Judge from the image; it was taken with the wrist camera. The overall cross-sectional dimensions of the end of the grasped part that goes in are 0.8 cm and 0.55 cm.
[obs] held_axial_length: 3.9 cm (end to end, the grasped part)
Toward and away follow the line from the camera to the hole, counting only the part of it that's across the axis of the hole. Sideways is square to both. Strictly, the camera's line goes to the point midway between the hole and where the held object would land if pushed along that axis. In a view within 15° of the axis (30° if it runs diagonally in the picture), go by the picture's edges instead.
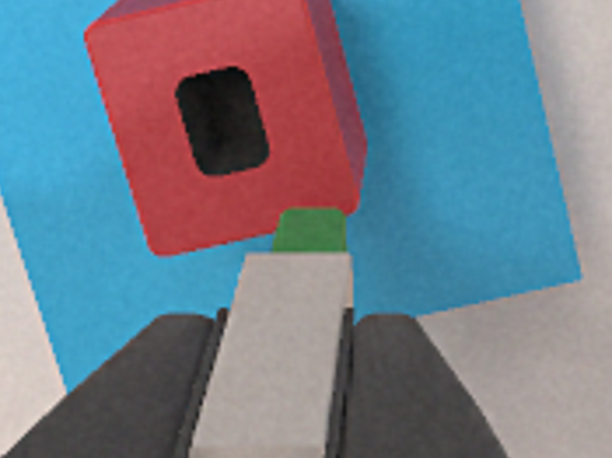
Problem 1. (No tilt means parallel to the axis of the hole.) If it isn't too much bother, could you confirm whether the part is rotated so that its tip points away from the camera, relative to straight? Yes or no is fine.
No

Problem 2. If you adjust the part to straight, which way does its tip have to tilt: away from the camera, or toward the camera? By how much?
Away from the camera, 5 degrees

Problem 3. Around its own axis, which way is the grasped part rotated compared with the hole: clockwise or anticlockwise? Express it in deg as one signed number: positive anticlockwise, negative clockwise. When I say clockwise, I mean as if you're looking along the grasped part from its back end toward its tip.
-13

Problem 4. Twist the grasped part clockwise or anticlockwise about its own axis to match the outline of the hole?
Anticlockwise

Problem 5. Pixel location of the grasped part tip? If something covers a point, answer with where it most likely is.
(314, 250)

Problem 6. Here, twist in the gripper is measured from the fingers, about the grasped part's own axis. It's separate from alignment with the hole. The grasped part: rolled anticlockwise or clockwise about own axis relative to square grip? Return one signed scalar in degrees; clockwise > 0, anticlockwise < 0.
0

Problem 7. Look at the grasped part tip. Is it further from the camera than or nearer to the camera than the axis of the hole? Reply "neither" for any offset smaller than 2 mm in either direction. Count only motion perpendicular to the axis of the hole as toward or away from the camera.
Further

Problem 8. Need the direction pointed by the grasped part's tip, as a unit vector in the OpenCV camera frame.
[0.00, -0.35, 0.94]

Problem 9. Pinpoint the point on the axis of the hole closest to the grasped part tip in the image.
(218, 130)

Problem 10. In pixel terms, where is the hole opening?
(222, 122)

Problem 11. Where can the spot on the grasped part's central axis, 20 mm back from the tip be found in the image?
(291, 369)

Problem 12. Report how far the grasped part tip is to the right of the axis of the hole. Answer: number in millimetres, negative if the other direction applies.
+10.6

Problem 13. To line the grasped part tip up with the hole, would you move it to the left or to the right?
Left
